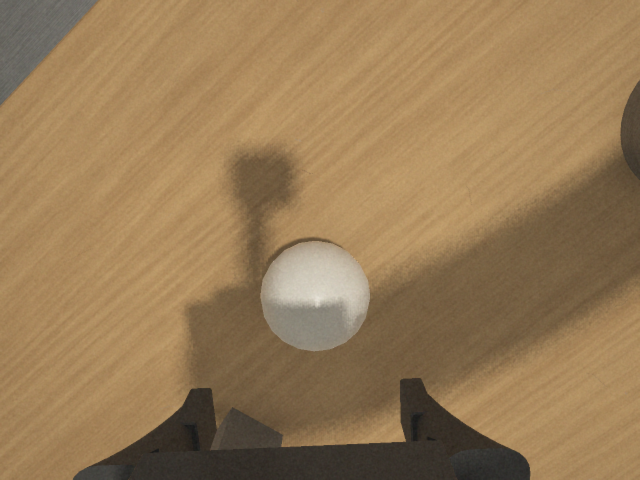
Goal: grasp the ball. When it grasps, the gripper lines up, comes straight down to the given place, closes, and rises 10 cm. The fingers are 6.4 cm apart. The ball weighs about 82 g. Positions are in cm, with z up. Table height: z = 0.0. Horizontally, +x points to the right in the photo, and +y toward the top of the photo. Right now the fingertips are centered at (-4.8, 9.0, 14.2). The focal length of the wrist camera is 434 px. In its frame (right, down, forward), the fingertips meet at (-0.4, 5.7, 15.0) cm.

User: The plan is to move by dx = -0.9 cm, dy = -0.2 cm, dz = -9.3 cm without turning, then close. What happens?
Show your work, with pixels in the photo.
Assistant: Open fingertips: (238, 309) and (354, 303)
Their height above the table: 4.9 cm
Way in: a finger hits the ball at (355, 310).
Answer: A finger hits the ball on the way in.
